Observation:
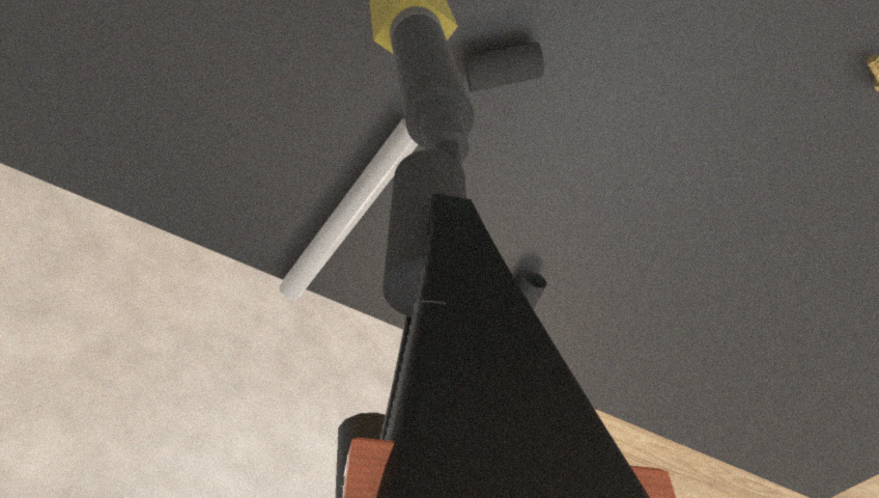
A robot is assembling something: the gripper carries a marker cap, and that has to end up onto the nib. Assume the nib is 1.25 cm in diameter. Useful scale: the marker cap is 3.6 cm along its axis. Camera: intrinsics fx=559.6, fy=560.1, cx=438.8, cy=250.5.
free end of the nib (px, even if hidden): [454, 171]
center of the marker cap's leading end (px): [429, 179]
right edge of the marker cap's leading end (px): [464, 173]
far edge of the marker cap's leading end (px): [437, 207]
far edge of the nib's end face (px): [455, 177]

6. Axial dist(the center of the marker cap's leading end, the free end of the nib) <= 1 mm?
no
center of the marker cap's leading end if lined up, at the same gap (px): [459, 188]
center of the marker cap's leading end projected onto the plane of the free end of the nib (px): [426, 162]

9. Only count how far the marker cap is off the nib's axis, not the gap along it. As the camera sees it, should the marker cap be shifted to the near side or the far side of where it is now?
the far side

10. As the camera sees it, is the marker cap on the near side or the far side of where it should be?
the near side

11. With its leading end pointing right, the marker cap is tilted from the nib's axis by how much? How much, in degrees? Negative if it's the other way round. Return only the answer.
8

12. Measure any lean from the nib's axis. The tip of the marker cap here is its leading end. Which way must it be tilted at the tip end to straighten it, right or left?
left
